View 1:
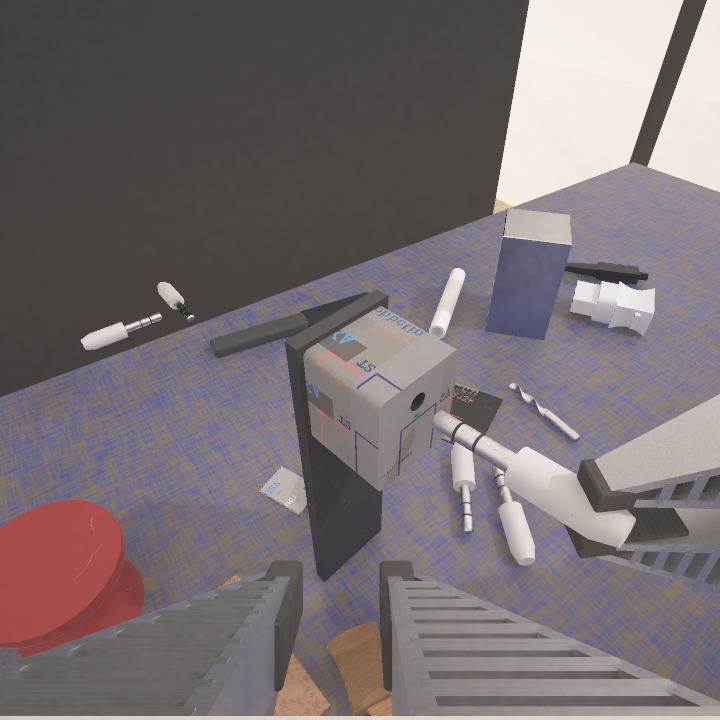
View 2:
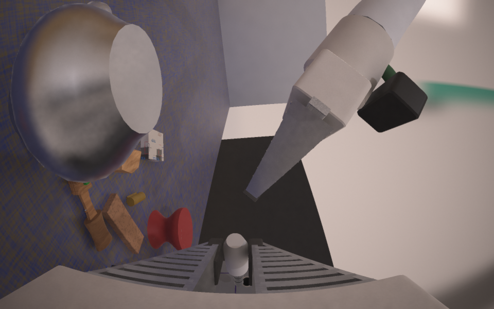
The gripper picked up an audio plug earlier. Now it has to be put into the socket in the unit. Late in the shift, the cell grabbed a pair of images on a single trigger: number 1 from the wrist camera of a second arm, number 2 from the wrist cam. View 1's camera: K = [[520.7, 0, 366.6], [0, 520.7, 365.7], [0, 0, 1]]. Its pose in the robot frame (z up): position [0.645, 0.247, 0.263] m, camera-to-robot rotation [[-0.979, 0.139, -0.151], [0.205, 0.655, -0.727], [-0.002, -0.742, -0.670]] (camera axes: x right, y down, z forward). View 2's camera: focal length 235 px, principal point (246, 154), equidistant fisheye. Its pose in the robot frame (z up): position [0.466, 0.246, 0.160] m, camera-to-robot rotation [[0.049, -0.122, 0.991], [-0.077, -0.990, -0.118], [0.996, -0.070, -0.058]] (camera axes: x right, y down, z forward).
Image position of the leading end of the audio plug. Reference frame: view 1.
(435, 417)
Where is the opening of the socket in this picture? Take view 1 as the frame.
(417, 401)
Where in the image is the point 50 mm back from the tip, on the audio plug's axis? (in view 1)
(582, 506)
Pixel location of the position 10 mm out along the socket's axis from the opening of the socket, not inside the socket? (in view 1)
(442, 418)
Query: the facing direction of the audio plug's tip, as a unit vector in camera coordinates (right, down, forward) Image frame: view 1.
[-0.70, -0.41, 0.59]
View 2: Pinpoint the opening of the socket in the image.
(247, 281)
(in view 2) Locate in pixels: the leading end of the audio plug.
(238, 282)
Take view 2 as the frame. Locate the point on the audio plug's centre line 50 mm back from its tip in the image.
(236, 251)
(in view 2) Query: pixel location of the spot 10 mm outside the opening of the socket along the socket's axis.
(245, 277)
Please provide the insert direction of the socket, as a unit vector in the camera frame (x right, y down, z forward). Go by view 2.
[0.09, 0.76, 0.64]
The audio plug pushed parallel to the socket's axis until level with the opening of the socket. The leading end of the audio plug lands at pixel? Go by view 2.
(239, 285)
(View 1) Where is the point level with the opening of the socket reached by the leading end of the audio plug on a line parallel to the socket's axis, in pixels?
(422, 408)
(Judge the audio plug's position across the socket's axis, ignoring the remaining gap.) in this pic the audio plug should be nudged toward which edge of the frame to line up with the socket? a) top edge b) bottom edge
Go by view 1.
a
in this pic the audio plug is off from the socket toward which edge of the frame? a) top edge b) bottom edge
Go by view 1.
b
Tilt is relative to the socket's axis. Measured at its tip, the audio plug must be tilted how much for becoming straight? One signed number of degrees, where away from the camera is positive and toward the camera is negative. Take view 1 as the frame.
-4°
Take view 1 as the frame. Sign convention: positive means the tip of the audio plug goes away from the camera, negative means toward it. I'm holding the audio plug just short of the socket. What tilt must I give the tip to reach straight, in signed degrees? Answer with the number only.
-4
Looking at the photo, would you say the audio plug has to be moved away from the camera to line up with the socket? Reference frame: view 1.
No
